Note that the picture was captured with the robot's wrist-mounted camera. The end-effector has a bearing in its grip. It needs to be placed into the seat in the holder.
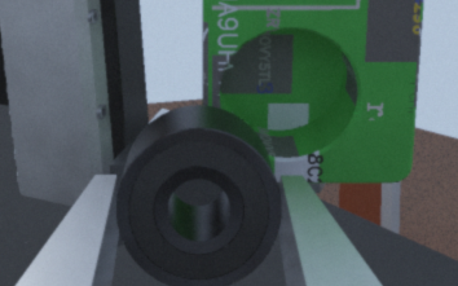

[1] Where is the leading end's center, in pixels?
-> (198, 178)
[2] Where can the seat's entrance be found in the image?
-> (289, 96)
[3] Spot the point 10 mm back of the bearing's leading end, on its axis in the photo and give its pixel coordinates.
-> (198, 196)
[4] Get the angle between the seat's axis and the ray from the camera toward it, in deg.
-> 28
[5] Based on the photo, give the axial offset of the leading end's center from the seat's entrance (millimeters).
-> 14.0
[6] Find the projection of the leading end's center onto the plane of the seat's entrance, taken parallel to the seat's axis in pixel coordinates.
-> (198, 149)
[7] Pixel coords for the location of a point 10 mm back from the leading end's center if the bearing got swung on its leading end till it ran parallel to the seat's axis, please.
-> (198, 202)
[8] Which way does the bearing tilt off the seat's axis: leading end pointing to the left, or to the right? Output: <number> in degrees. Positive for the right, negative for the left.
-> -2
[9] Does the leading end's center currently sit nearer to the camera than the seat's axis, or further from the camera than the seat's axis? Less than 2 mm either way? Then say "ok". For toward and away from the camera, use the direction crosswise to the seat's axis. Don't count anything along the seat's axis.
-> further
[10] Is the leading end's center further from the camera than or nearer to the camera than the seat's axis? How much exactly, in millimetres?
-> 12.5 mm further
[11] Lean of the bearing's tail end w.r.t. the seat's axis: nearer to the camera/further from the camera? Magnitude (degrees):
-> 8° nearer
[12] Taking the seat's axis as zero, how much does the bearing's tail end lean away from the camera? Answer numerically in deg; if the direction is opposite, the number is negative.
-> -8
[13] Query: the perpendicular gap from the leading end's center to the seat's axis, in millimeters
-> 31.6
